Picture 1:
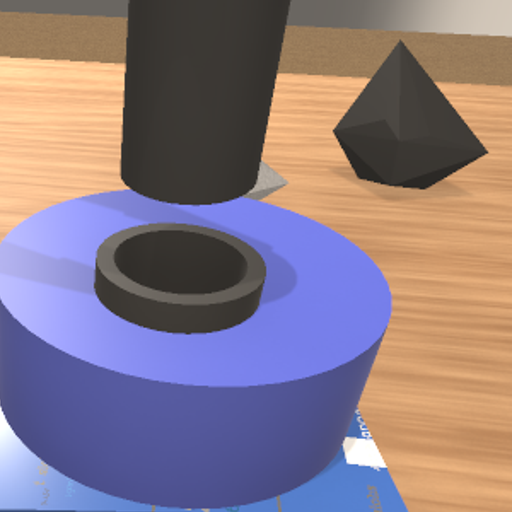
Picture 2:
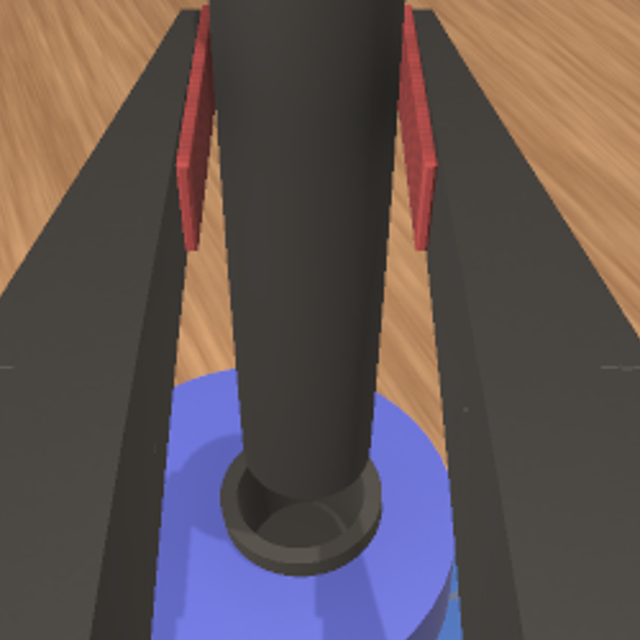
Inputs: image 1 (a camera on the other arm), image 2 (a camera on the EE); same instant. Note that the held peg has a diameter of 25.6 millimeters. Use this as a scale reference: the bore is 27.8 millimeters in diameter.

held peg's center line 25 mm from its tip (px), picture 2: (306, 372)
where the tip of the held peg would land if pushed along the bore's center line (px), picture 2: (312, 492)
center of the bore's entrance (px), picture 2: (300, 492)

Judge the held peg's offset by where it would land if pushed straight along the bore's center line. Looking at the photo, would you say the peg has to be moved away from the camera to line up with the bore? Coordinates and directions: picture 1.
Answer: Yes

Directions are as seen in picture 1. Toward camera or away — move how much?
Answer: 2.4 mm away from the camera.

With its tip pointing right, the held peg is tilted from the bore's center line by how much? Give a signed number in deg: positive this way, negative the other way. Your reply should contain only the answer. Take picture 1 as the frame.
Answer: 1
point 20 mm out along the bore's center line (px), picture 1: (193, 166)
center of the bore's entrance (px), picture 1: (180, 260)

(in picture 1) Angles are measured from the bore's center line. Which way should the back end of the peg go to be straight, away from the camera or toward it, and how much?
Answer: Away from the camera, 3 degrees.

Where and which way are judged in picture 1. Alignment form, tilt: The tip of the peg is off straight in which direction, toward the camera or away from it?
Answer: The tip is off straight by 3° away from the camera.
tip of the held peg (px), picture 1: (187, 173)
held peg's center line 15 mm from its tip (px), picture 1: (197, 91)
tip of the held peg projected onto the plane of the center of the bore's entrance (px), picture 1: (174, 265)
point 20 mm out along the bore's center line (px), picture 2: (293, 444)
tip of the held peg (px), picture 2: (306, 445)

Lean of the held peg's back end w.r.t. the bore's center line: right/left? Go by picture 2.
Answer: right

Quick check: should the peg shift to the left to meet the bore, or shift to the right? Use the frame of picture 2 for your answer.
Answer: It should shift to the left.
